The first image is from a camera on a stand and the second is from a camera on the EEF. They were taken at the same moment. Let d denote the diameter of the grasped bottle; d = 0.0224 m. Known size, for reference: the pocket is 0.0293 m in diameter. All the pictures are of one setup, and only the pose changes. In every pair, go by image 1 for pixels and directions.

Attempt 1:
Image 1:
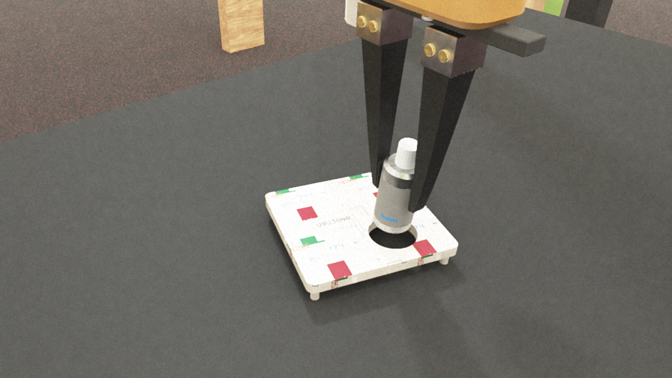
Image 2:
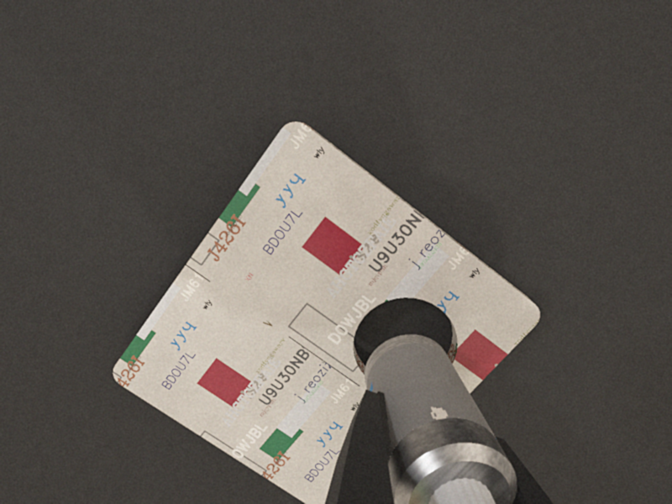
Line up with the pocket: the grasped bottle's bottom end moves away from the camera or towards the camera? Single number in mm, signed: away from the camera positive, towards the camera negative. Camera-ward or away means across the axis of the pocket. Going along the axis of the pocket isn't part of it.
1.6
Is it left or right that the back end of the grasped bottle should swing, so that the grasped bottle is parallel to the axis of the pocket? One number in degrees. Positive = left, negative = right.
5
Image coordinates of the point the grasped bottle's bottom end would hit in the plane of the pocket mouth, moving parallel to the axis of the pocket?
(390, 233)
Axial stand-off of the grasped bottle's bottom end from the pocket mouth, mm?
8.9 mm

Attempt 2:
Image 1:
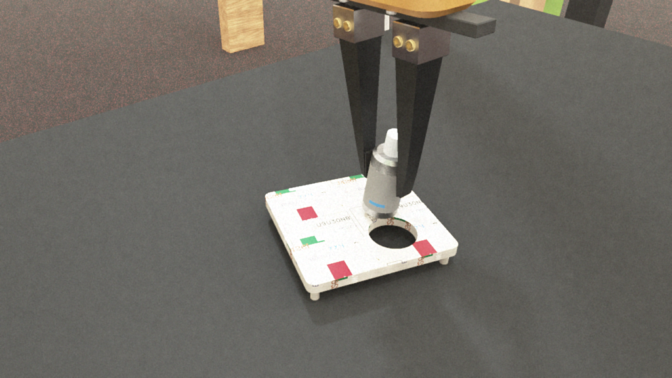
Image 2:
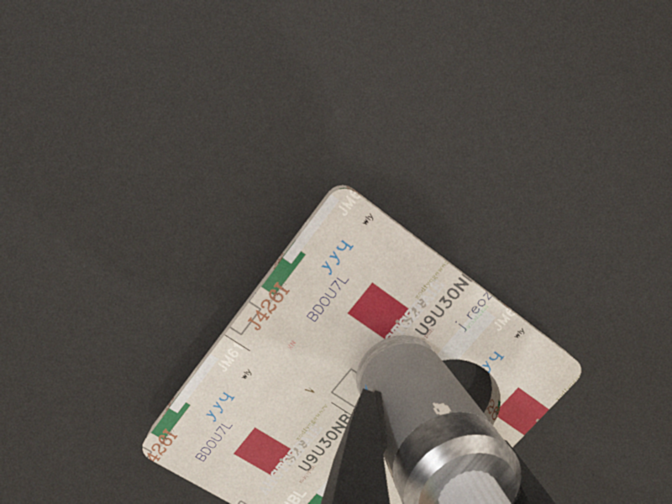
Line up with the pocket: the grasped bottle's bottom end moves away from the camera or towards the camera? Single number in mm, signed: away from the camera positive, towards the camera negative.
-18.0
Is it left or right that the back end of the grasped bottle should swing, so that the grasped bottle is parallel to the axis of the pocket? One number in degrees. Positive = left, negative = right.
6
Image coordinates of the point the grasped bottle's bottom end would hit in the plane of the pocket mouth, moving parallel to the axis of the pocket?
(378, 211)
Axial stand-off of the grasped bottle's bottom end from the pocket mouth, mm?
2.3 mm

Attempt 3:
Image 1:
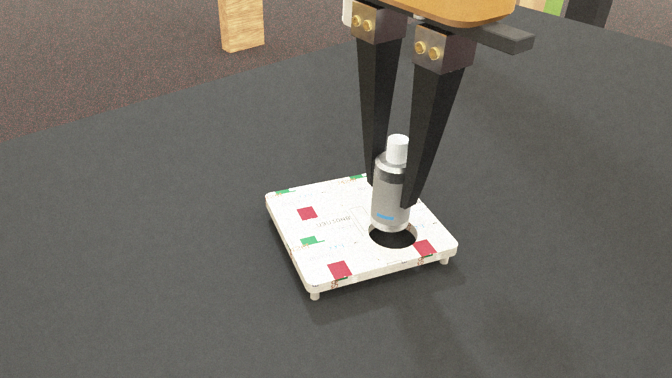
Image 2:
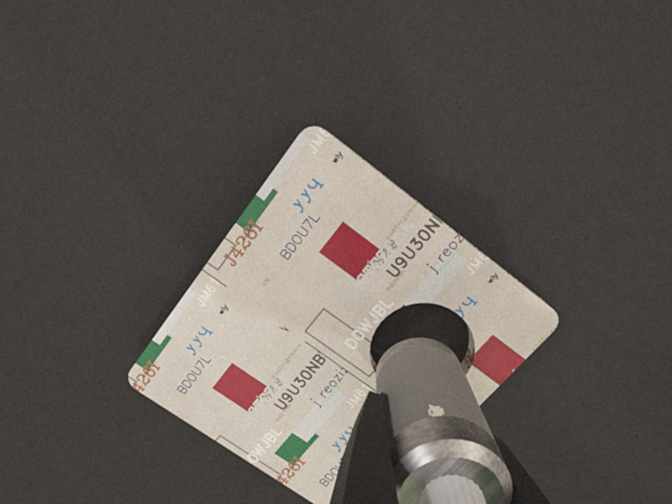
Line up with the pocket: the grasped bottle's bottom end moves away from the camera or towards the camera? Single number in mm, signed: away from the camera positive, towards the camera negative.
1.1
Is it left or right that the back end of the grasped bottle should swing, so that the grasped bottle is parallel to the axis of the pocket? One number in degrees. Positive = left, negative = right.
0
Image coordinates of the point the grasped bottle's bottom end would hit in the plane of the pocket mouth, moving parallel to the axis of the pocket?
(387, 232)
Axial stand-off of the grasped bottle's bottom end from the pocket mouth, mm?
8.0 mm

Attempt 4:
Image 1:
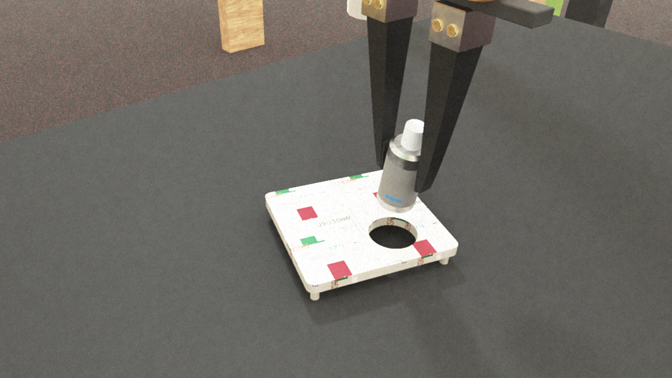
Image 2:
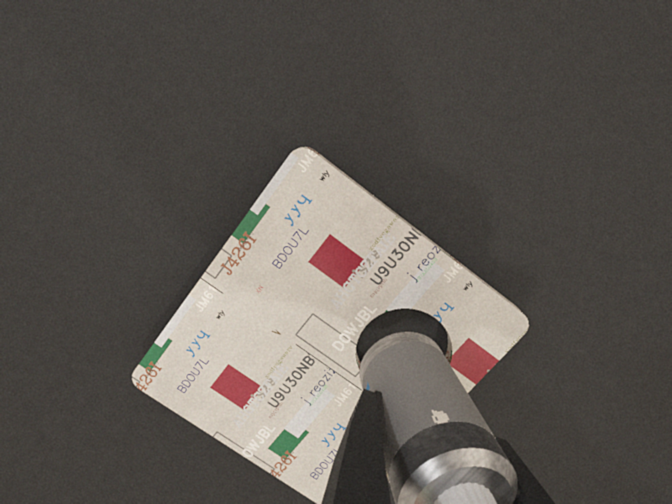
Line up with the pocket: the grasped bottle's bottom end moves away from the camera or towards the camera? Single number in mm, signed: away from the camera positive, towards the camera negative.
-6.6
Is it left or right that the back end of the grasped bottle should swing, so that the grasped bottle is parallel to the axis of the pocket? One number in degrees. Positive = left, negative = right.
6
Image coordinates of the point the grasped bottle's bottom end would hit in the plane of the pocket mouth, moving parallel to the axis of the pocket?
(392, 225)
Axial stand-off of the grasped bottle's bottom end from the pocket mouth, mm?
17.8 mm

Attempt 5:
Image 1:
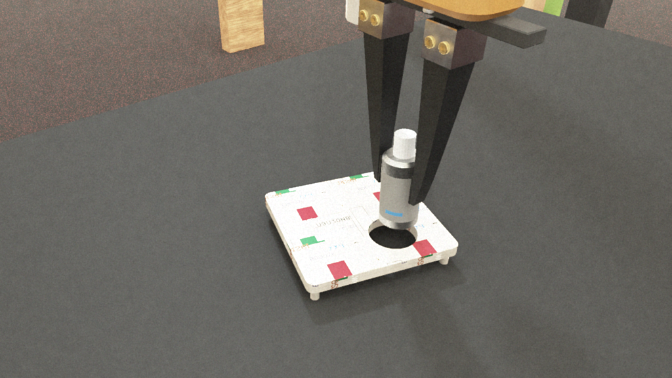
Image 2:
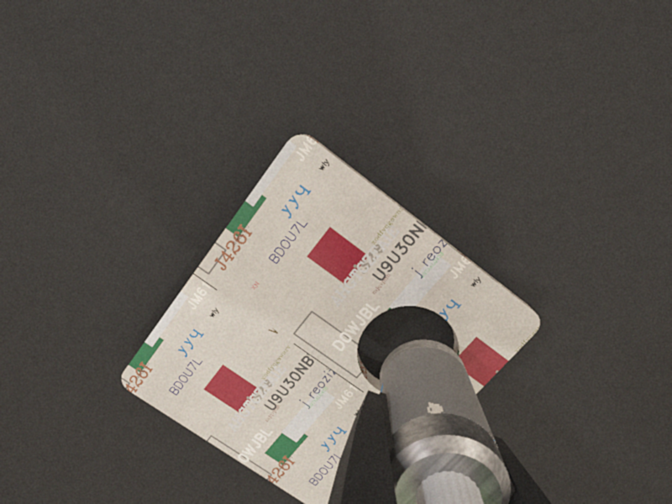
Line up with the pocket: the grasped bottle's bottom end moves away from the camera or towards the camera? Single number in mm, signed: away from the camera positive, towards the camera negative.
1.7
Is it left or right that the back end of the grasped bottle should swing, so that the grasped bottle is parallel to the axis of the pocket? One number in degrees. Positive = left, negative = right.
-2
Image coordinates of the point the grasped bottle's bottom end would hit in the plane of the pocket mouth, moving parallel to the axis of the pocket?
(396, 234)
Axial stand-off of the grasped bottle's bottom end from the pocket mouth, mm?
10.8 mm
